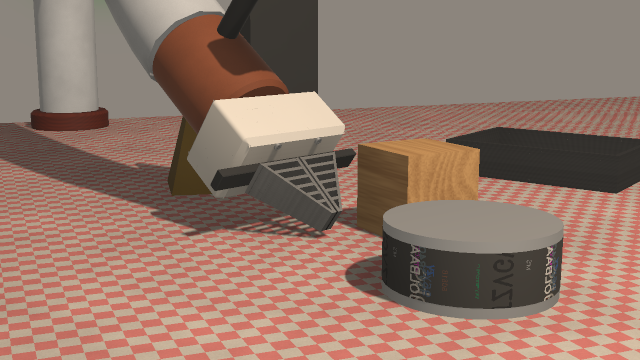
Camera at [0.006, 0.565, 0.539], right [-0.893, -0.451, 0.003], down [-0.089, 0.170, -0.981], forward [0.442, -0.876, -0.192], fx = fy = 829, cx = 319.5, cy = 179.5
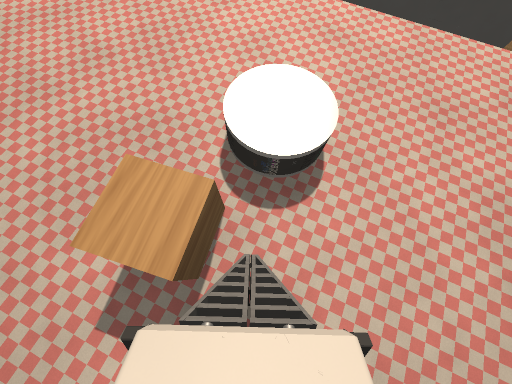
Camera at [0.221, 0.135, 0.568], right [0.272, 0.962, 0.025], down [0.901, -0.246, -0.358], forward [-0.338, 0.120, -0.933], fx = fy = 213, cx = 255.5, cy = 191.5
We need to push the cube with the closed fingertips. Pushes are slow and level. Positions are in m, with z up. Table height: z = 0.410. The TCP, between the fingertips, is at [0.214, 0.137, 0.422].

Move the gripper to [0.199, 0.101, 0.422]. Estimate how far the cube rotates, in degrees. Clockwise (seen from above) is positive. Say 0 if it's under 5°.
25

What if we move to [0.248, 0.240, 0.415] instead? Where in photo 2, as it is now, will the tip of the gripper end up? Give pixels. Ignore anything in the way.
[407, 269]

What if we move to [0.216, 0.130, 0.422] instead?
[240, 267]

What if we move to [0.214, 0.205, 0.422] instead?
[345, 234]

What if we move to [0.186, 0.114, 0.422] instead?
[206, 229]
